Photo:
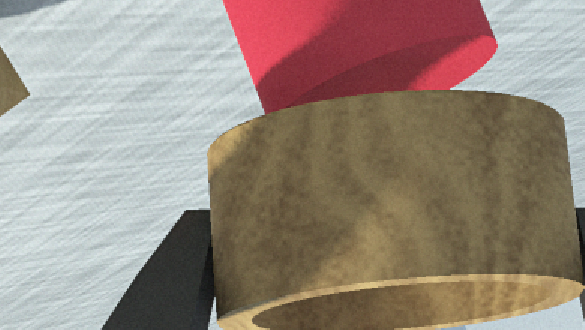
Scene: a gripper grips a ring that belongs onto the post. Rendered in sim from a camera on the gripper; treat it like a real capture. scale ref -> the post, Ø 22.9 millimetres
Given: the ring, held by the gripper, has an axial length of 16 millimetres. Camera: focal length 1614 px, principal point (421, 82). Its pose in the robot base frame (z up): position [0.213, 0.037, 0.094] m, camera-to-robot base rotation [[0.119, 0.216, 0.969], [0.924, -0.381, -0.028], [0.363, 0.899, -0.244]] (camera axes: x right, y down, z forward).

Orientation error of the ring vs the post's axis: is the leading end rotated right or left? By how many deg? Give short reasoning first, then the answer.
Leading end at (386, 140)
10 mm back along its center line: (396, 245)
If it were straight, that would be at (425, 239)
The difference has a component of 29.7 px left
At about 10.88 px/mm, that's 29.7 / 10.88 = 2.7 mm
Its back end leans asin(2.7 / 10) = 16° that way, so its leading end points right
So: right, 16°
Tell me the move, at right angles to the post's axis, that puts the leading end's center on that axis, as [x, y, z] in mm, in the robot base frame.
[0.1, 1.7, 0.0]
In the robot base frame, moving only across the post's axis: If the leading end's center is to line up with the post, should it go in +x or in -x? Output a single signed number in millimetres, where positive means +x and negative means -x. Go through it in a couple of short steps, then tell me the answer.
Move right ≈ 1.7 mm, along [0.06, 1.00, 0.00]
Move away from the camera ≈ 0.0 mm, along [1.00, -0.06, 0.00]
x: 1.7 × 0.06 + 0.0 × 1.0 = 0.1 mm
So: +0.1
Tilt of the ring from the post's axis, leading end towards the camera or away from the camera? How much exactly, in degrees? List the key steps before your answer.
If it were straight, the ring would be seen about 77° from end-on
It's seen about 76° from end-on
Its back end leans 77 - 76 = 1° towards the camera, so its leading end points away from the camera
So: away, 1°
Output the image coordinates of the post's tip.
(385, 89)
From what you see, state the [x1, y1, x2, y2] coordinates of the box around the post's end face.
[271, 34, 497, 139]
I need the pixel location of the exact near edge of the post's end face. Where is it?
(374, 58)
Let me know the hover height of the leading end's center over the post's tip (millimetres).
4.7 mm
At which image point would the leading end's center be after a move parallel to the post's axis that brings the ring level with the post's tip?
(369, 95)
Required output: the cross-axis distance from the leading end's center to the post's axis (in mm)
1.7 mm
